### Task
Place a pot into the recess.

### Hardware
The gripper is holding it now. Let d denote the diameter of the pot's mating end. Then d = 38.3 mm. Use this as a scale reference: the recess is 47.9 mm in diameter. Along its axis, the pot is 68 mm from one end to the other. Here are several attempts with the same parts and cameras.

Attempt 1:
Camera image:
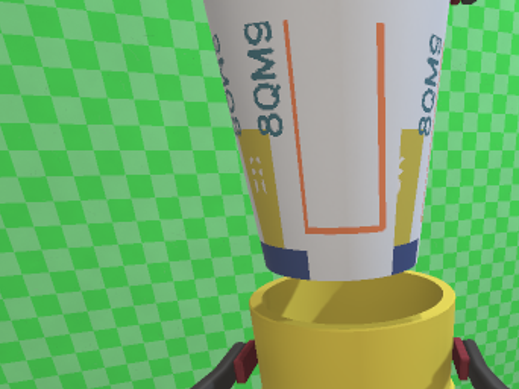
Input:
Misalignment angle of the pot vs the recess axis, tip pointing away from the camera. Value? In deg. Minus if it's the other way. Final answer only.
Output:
0
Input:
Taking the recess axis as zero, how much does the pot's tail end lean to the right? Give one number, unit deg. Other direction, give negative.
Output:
0
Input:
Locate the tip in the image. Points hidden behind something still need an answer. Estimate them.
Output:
(342, 260)
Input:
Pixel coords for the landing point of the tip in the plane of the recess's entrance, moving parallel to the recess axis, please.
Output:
(344, 293)

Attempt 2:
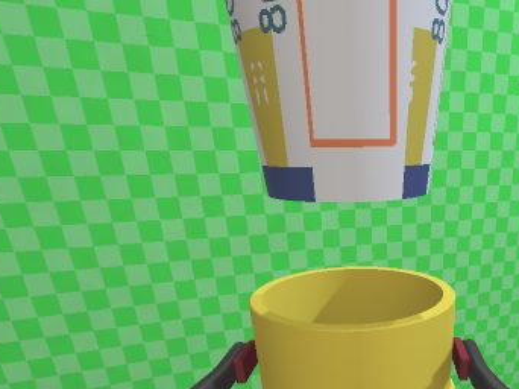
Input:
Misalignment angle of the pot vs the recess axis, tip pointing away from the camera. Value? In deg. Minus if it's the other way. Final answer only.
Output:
0
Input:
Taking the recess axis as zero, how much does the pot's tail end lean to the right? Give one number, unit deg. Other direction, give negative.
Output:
0
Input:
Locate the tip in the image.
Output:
(349, 192)
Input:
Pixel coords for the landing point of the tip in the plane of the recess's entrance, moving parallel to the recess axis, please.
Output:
(353, 291)

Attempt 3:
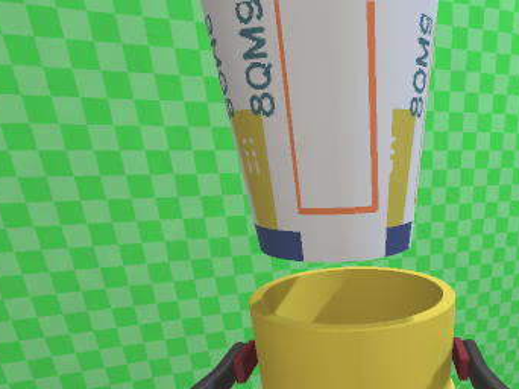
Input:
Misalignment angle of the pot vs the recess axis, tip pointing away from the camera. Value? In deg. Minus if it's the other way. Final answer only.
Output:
0
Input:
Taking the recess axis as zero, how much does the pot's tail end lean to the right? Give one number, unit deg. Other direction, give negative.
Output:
0
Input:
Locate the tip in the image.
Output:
(337, 244)
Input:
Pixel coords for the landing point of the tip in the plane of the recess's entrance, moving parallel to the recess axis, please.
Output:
(339, 290)

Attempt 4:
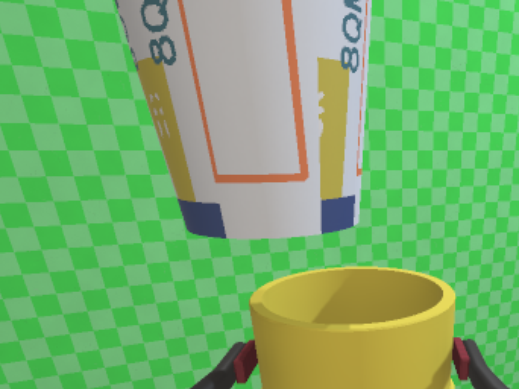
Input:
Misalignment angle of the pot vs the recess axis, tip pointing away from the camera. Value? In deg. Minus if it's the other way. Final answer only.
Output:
0
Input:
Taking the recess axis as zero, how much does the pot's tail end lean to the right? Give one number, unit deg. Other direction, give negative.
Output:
0
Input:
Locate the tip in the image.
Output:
(275, 222)
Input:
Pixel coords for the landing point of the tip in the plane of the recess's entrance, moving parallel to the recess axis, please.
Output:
(285, 302)

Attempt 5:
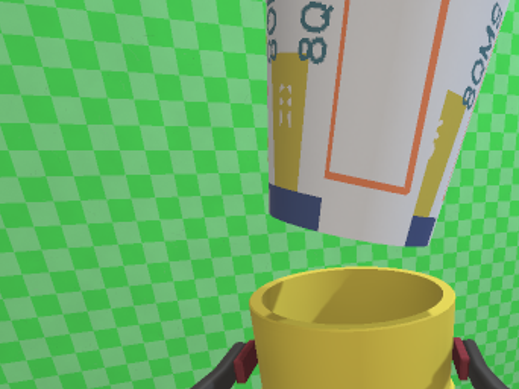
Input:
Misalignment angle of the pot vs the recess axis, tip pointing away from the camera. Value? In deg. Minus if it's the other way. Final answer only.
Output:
-3
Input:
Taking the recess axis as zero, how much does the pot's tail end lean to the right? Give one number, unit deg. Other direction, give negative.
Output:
12
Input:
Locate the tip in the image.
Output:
(351, 227)
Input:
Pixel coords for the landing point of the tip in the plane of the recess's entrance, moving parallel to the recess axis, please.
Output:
(354, 297)

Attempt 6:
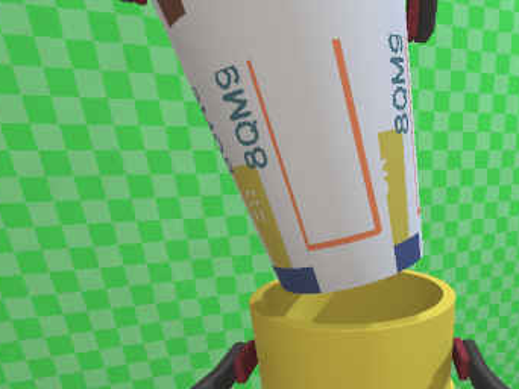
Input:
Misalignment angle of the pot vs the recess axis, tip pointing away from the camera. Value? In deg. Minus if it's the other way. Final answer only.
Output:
0
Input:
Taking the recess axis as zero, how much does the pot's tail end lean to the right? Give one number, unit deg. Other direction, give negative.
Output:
-12
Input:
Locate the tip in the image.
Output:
(352, 266)
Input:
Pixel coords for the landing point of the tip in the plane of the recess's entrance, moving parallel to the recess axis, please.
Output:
(353, 289)

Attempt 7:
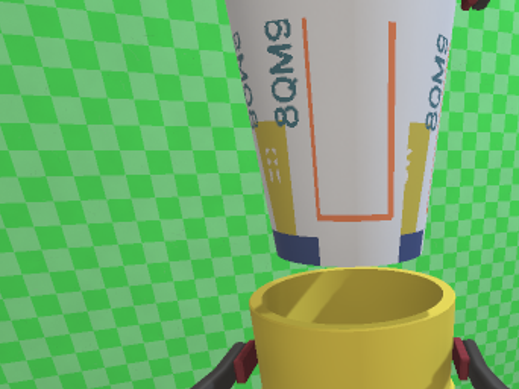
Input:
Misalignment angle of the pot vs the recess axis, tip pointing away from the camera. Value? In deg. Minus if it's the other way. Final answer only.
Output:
-1
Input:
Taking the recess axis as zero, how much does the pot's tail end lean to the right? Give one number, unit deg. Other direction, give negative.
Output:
1
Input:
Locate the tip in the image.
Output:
(350, 250)
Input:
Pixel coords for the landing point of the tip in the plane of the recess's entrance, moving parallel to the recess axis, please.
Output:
(352, 286)
